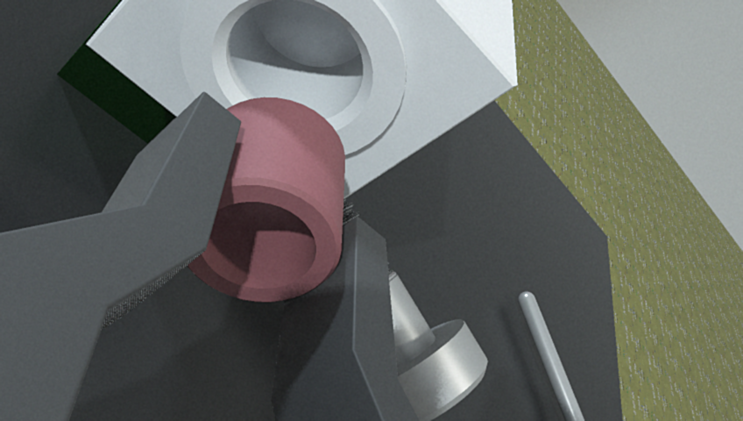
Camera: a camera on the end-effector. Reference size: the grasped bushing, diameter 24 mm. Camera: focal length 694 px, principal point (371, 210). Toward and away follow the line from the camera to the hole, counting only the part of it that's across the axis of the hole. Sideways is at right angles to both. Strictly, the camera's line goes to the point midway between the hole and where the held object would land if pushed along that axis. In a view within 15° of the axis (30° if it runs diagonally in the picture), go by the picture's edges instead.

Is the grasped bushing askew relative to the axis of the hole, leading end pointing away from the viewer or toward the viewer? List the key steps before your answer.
If it were straight, the grasped bushing would be seen about 41° from end-on
It's seen about 36° from end-on
Its back end leans 41 - 36 = 5° toward the viewer, so its leading end points away from the viewer
Answer: away
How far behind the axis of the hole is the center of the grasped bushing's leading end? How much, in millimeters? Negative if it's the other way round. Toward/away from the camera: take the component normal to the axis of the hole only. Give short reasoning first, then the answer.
Leading end at (274, 159), hole at (292, 70)
Gap along the axis ≈ 16.0 mm
Pushed straight in, it lands at (293, 106)
Its miss has a component of 32.3 px away from the viewer
Scale that way ≈ 4.53 px/mm
Offset = 32.3 / 4.53 = 7.1 mm
Answer: 7.1
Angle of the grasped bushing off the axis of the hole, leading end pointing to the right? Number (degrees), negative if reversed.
-5
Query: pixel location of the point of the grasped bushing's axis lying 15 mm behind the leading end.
(263, 216)
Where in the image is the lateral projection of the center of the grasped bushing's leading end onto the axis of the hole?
(272, 123)
